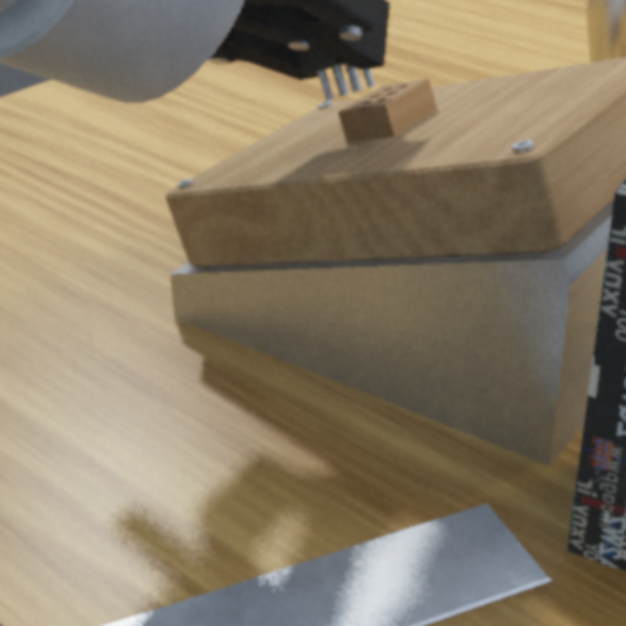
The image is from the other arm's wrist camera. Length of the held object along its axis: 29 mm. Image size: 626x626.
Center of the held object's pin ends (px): (351, 93)
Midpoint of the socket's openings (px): (383, 94)
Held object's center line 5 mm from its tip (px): (345, 73)
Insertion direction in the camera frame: [0.29, 0.89, 0.36]
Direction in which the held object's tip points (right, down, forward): [0.30, 0.94, 0.19]
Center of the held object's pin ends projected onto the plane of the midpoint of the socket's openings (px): (355, 108)

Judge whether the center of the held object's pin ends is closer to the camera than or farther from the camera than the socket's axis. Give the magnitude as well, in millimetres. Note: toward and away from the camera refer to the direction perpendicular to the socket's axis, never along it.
Hard to tell from this view: probably between 13.0 mm closer and 3.0 mm closer. A closer look or another angle would help.

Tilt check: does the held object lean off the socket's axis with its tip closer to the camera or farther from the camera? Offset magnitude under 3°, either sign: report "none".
Closer

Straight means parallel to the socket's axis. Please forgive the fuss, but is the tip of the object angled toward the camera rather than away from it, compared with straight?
Yes
